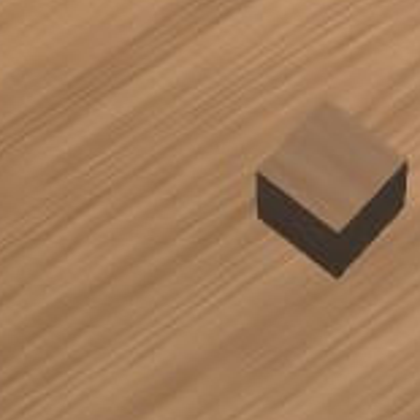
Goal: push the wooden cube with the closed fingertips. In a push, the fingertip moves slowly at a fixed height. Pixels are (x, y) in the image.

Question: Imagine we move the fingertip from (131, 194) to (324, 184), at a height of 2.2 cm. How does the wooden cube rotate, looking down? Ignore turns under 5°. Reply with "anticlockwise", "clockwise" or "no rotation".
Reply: no rotation

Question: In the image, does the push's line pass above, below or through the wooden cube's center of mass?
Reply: Through it

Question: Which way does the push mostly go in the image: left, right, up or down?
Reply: right
